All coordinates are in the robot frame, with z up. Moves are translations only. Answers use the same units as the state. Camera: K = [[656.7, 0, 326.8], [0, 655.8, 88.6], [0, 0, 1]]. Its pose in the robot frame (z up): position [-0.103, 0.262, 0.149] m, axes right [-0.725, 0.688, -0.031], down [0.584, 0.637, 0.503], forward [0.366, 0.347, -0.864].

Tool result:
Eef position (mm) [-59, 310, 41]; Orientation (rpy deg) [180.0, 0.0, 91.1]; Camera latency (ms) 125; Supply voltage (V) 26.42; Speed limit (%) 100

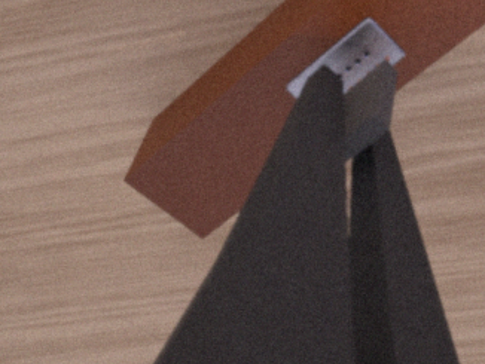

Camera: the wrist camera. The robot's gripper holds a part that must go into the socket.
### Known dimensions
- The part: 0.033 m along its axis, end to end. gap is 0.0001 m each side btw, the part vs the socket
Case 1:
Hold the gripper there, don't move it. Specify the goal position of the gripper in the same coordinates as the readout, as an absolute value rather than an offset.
[-59, 310, 41]
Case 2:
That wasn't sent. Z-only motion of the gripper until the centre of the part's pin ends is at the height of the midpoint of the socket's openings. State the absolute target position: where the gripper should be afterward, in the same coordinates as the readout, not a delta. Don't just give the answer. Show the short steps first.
Now at [-59, 310, 41]
Move by [0, 0, -2]
x: -59 + 0 = -59
y: 310 + 0 = 310
z: 41 - 2 = 39
So: [-59, 310, 39]
